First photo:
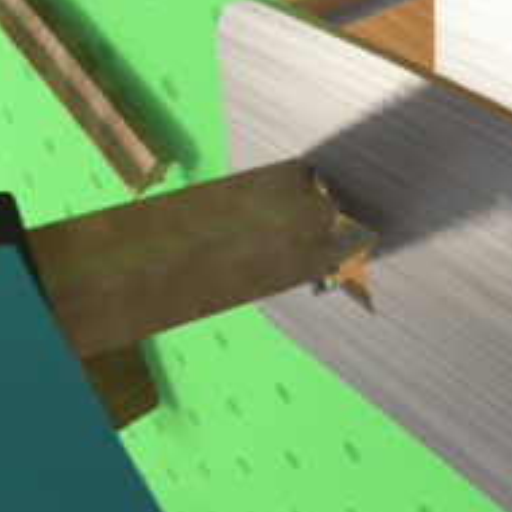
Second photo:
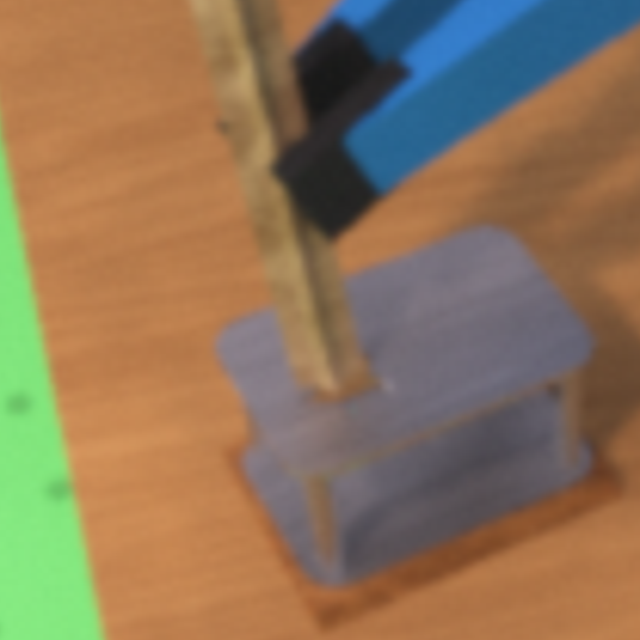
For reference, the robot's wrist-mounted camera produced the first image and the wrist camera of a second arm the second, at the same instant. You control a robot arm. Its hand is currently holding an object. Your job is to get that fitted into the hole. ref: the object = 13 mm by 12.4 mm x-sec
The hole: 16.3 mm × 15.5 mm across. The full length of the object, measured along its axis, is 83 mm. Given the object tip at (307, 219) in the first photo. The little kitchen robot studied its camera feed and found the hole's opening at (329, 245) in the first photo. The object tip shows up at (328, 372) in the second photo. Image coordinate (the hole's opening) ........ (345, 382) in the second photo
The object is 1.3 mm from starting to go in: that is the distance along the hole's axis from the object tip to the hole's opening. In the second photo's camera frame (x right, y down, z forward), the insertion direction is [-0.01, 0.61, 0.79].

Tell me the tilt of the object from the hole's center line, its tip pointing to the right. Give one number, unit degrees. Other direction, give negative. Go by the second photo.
4
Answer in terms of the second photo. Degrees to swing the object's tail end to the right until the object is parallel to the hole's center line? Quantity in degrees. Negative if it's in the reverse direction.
4
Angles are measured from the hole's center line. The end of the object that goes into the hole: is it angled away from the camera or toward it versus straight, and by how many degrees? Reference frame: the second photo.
Toward the camera, 9°
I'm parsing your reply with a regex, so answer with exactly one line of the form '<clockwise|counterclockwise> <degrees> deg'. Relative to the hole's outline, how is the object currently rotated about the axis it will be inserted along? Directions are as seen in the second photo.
counterclockwise 6 deg
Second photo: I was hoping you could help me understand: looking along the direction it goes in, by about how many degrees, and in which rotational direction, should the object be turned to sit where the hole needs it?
6° clockwise
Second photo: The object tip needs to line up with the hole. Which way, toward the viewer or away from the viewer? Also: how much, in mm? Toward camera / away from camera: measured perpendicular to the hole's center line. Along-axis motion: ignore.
2.0 mm toward
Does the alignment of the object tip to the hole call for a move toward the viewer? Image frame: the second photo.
Yes
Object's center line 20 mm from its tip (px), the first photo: (152, 266)
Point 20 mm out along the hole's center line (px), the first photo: (179, 323)
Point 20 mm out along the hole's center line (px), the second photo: (334, 309)
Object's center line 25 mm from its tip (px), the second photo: (301, 266)
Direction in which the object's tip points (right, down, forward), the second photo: [0.09, 0.71, 0.70]
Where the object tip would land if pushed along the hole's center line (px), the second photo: (329, 376)
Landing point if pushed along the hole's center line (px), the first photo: (316, 215)
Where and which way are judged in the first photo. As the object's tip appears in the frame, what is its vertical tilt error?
Tip tilted down
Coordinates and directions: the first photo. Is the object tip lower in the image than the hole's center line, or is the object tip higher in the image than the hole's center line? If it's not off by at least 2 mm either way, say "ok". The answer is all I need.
Higher
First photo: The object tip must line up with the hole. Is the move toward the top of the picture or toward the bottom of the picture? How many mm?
3.5 mm down
